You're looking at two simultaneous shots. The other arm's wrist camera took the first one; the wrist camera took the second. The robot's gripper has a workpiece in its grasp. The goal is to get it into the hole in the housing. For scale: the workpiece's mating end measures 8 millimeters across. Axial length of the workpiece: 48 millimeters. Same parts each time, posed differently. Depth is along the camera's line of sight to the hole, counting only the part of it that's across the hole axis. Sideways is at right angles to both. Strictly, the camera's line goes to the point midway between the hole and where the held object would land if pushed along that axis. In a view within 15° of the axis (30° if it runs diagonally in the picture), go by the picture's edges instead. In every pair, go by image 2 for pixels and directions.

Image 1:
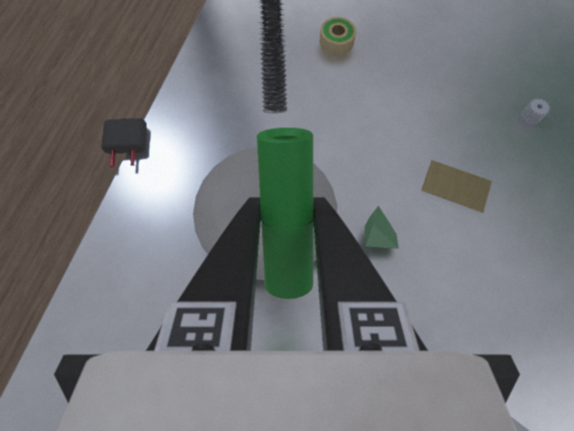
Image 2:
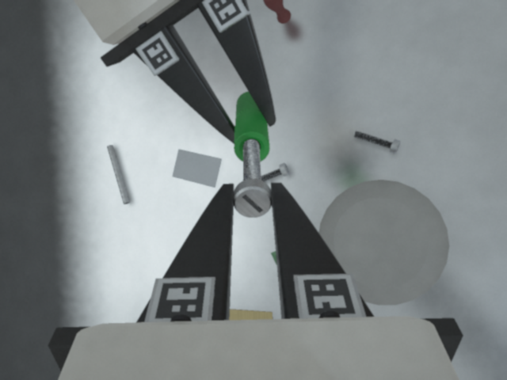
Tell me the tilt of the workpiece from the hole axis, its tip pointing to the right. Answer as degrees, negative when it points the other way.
0
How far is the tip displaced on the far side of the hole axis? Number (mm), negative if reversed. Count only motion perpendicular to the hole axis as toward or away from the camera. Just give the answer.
-5.9
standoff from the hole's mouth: 8.6 mm

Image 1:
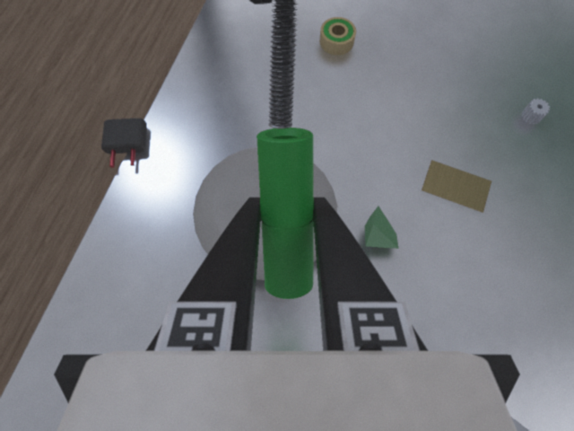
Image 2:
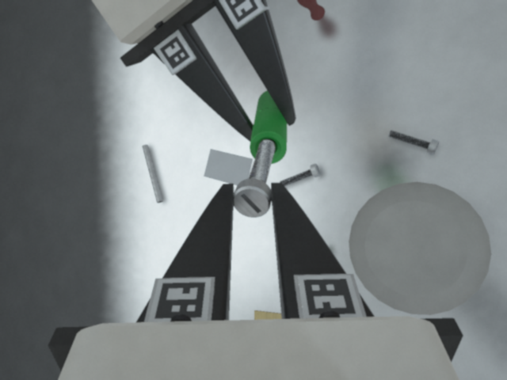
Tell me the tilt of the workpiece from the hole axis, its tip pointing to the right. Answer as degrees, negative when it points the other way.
5
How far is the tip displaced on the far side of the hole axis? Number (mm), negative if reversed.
-2.8
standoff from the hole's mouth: 3.3 mm

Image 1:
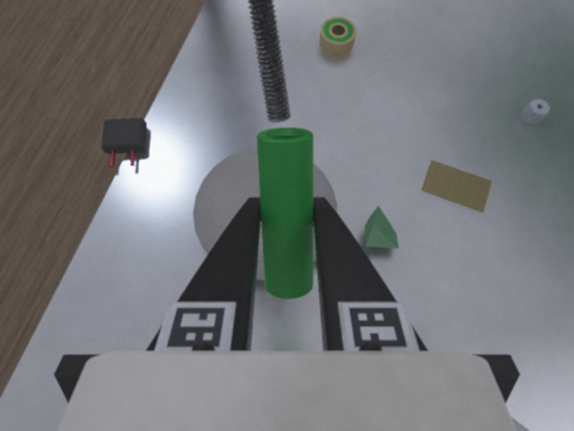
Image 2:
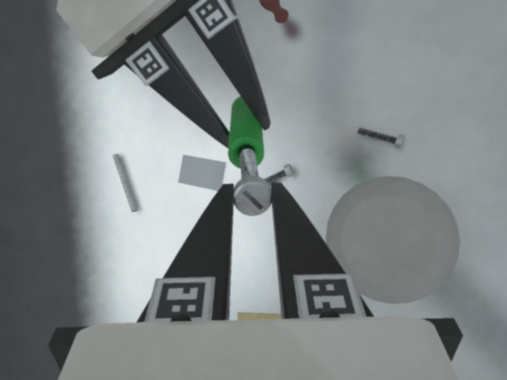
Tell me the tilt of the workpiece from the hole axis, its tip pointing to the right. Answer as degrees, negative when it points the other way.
-2
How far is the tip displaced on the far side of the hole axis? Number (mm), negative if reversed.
-1.9
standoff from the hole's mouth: 5.3 mm

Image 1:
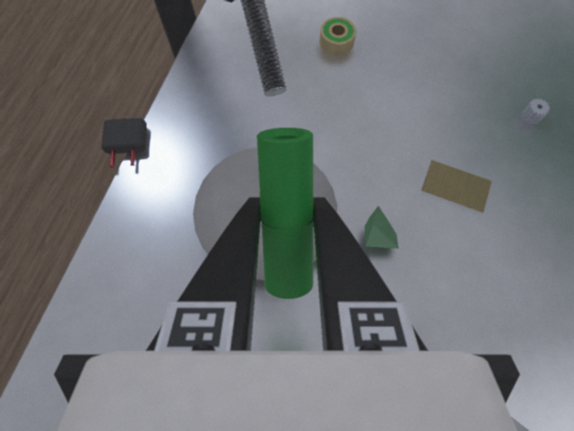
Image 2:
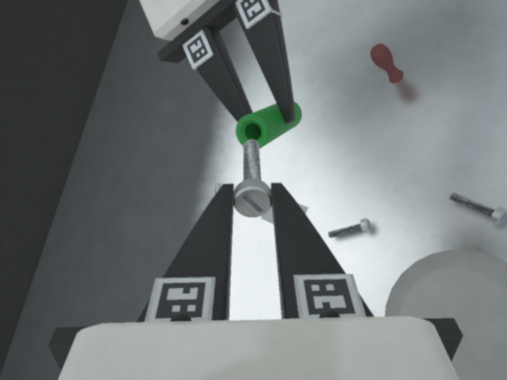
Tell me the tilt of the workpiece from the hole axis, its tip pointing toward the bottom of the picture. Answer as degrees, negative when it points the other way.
-24
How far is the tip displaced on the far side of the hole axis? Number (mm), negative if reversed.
-2.7
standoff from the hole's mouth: 12.3 mm

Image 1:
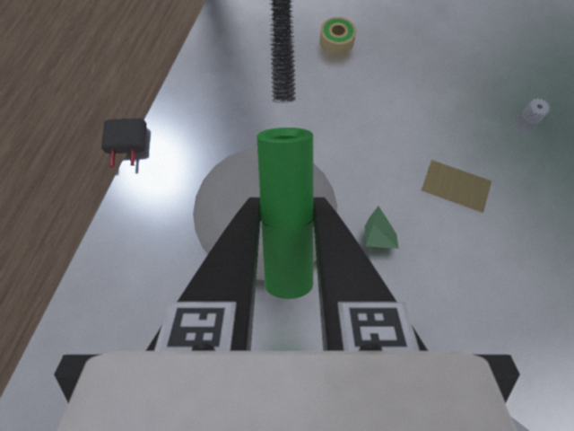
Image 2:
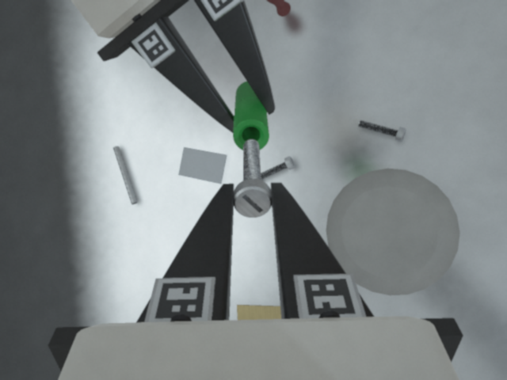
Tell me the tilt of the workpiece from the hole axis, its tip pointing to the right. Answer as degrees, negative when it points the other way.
0
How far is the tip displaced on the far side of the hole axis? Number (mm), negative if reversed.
0.0
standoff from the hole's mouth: 10.7 mm
